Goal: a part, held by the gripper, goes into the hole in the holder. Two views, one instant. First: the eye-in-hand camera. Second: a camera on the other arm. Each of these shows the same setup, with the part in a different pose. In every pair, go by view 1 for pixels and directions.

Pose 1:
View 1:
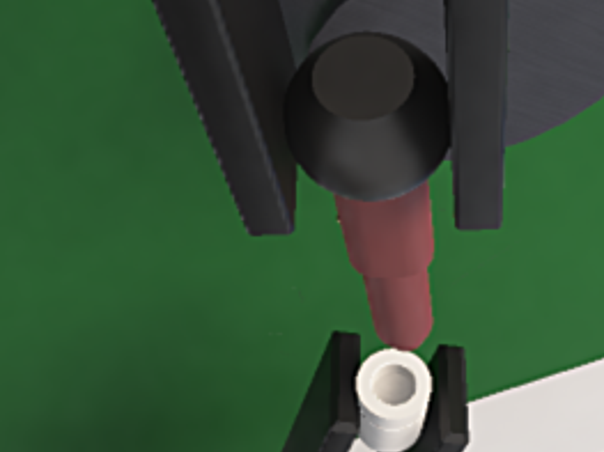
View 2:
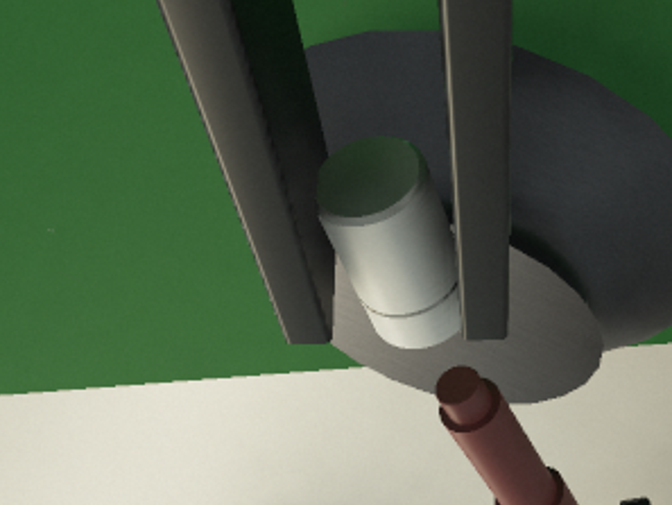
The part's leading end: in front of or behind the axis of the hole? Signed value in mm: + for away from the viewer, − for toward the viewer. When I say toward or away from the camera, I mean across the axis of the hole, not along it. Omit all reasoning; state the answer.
1.9
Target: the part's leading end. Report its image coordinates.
(405, 333)
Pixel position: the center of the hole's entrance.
(394, 383)

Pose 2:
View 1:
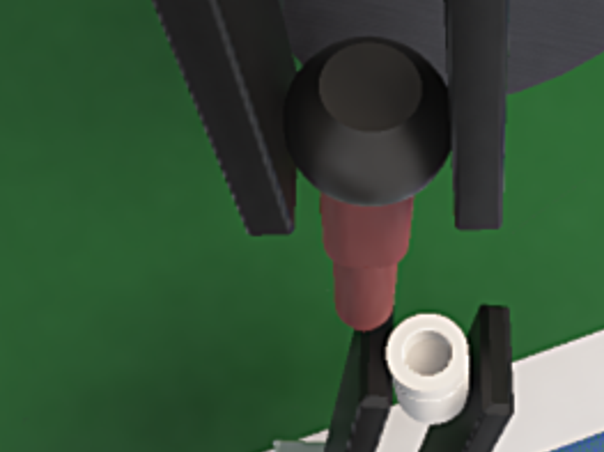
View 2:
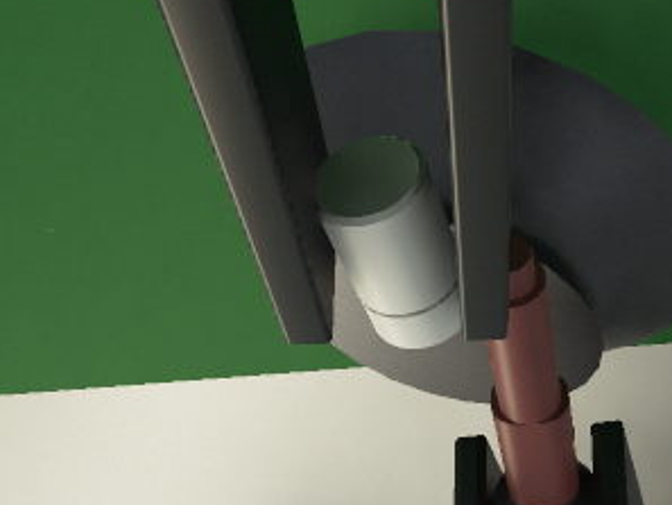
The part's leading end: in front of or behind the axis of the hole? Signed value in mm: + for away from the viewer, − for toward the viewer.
9.4
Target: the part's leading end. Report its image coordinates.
(363, 312)
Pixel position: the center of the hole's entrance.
(427, 352)

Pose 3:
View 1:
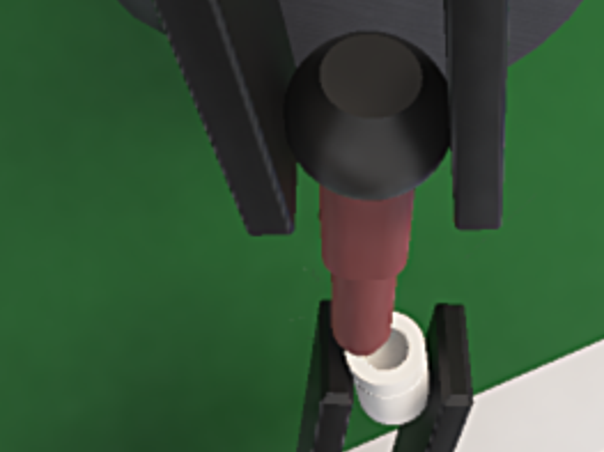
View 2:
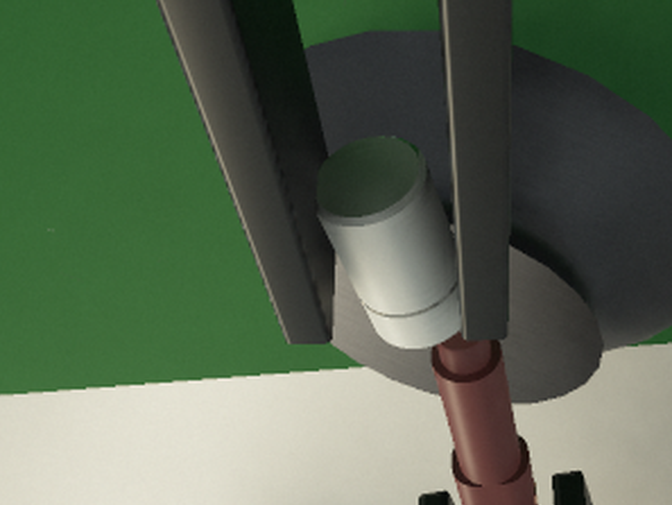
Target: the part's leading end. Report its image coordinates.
(361, 338)
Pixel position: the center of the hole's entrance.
(385, 347)

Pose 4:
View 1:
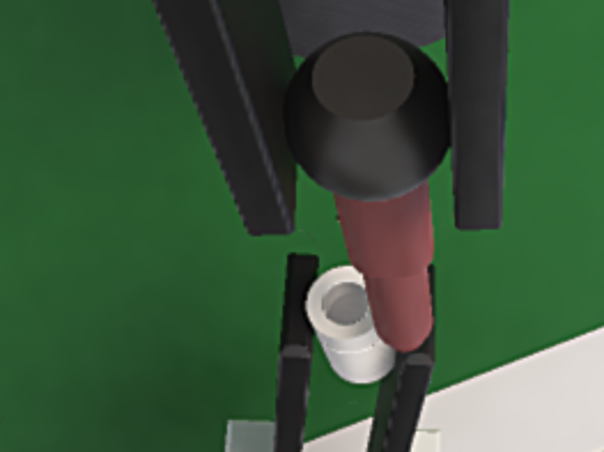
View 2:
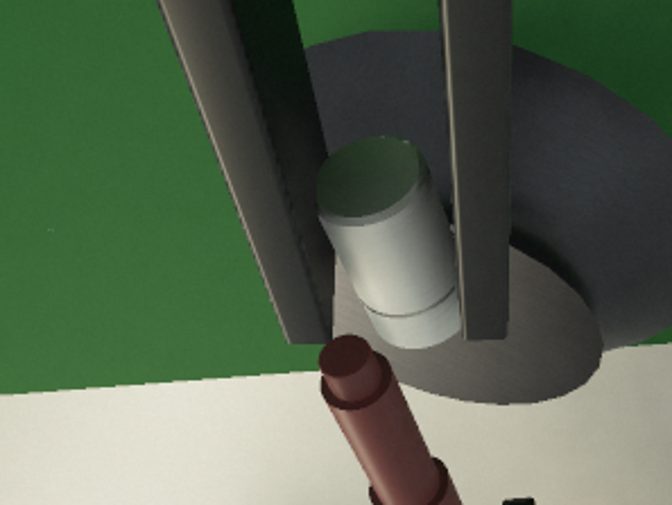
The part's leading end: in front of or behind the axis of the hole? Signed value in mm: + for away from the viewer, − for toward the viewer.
-9.1
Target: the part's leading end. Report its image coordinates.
(405, 333)
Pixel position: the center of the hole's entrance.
(346, 302)
